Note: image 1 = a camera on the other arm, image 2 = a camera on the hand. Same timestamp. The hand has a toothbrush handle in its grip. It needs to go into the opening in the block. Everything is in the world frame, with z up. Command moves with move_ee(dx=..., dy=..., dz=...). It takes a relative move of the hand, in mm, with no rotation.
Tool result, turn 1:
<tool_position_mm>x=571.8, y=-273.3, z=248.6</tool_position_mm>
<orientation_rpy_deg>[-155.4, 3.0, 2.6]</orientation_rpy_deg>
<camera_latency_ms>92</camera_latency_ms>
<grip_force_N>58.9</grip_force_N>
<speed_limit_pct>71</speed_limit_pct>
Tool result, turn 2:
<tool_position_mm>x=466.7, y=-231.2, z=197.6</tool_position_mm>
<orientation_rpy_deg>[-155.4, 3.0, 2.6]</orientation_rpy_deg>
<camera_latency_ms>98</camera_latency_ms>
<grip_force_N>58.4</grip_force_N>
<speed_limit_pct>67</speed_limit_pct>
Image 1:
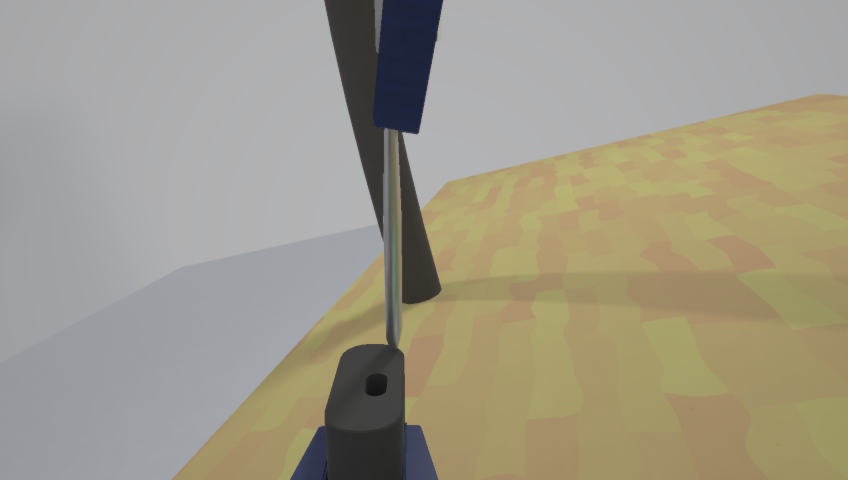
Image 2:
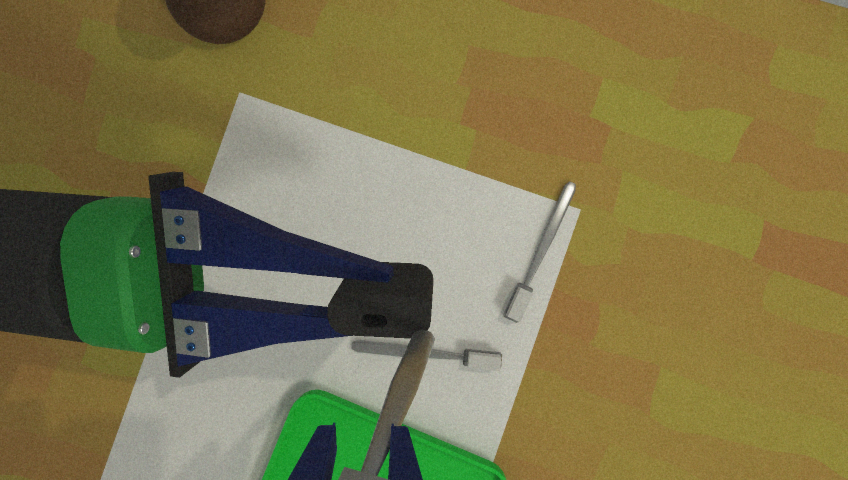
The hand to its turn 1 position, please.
move_ee(dx=105.1, dy=-42.1, dz=51.0)

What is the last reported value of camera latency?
98 ms

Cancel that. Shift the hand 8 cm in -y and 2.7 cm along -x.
move_ee(dx=-27.0, dy=-80.0, dz=0.0)
